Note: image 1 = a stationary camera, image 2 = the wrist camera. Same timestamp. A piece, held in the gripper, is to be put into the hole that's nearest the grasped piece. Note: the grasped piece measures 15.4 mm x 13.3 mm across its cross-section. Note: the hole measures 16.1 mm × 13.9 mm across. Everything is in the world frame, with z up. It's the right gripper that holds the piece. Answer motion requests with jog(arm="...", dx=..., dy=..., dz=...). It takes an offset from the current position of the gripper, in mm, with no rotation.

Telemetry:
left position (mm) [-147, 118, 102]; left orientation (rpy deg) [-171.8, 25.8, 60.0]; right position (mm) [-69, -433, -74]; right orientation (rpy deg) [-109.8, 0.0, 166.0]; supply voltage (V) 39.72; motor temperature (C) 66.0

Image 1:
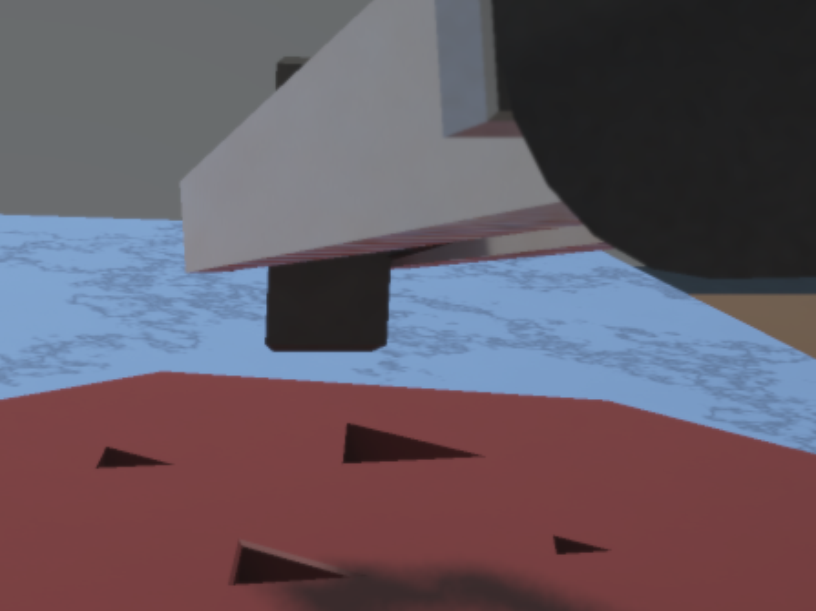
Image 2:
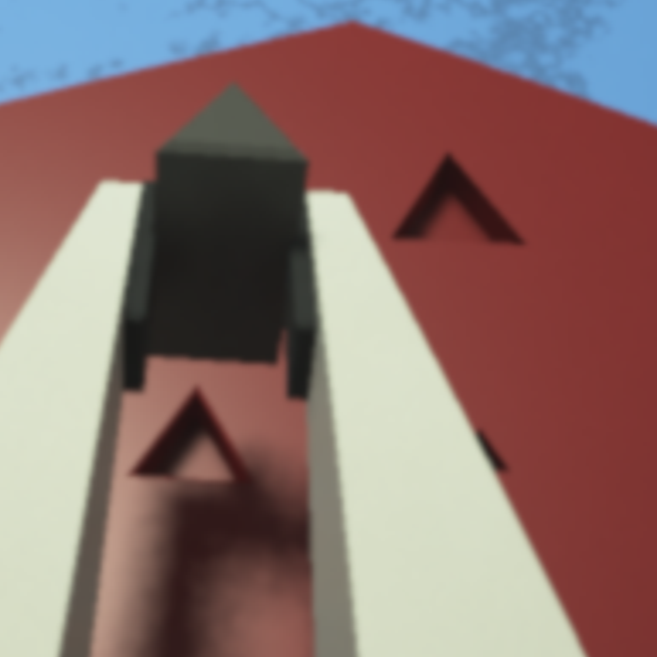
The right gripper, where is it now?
[-69, -433, -74]
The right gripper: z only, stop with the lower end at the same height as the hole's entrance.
jog(arm="right", dx=0, dy=0, dz=-25)
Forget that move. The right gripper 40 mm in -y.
jog(arm="right", dx=0, dy=-40, dz=0)
